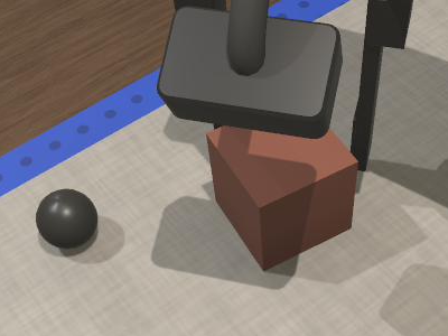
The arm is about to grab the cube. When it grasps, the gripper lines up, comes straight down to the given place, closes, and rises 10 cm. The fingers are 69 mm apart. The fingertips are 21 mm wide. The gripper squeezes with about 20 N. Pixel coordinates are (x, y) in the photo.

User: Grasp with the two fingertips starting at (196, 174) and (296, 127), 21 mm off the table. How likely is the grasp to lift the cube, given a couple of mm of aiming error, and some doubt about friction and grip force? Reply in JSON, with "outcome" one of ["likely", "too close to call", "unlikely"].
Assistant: {"outcome": "too close to call"}
